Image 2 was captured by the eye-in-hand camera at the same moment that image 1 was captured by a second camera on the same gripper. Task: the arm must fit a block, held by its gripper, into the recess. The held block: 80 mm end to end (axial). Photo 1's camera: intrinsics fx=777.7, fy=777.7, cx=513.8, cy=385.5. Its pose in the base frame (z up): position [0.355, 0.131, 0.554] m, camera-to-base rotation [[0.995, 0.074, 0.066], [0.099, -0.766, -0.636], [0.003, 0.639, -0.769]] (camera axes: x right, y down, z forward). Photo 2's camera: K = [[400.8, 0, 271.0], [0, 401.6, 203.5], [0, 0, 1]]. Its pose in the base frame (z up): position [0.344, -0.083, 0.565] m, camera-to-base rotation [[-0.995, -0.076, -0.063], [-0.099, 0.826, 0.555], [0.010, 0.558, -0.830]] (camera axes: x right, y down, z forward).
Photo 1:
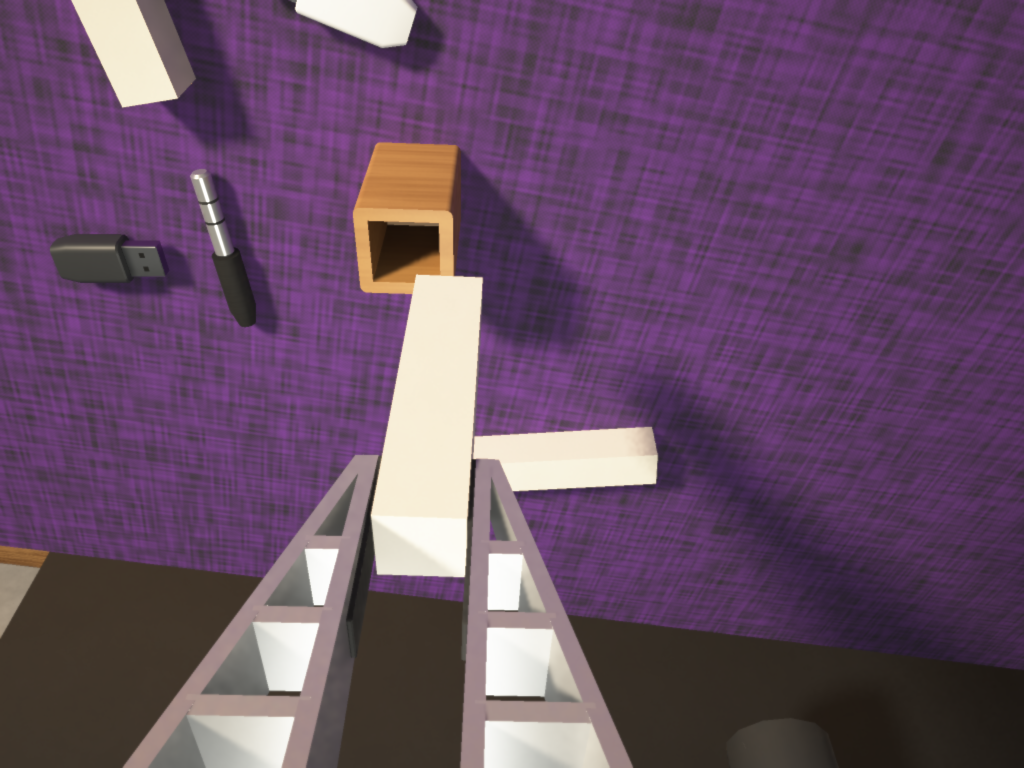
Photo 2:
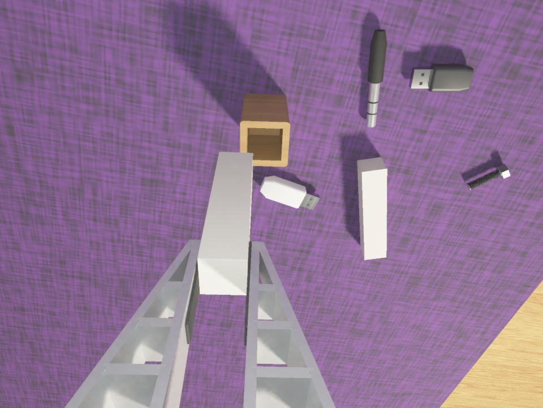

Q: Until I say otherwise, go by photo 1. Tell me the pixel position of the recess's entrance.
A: (405, 253)

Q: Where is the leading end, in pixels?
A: (449, 303)

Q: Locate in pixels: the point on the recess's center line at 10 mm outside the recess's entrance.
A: (401, 271)

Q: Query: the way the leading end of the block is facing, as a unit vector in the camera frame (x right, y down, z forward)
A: [0.00, -0.64, 0.77]

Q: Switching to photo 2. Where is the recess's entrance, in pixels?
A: (264, 144)

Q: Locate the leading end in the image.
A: (236, 167)

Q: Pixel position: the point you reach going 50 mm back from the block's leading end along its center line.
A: (229, 226)

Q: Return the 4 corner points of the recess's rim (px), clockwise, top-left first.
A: (246, 127), (283, 128), (281, 160), (246, 159)

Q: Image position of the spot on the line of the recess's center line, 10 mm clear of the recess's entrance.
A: (264, 152)

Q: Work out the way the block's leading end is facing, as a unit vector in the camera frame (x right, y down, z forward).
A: [-0.02, -0.56, 0.83]

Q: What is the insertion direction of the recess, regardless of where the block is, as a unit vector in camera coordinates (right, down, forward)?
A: [-0.01, -0.56, 0.83]

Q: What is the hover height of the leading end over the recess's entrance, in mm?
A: 26.1 mm

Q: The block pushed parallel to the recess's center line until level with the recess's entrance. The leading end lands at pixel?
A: (239, 144)

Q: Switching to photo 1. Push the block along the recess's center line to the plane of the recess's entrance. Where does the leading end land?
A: (455, 252)

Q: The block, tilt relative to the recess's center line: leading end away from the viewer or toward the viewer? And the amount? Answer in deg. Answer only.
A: 0°

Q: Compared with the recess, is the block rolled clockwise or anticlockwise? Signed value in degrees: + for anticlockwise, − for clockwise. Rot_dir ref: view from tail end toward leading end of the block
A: -1

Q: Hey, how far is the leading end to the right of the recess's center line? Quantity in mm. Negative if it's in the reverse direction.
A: 14.1

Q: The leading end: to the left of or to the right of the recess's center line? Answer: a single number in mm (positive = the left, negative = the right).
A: -14.1

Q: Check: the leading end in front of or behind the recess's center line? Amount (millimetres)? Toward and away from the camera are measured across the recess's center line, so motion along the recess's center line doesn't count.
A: in front, 3.0 mm

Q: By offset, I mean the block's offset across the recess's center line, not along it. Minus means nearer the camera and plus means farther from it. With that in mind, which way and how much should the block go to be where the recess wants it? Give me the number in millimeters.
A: +3.0 mm

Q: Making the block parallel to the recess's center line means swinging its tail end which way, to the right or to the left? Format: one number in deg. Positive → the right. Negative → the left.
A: 0

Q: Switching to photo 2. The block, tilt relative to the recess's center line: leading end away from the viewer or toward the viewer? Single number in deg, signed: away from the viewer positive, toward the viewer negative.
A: 0
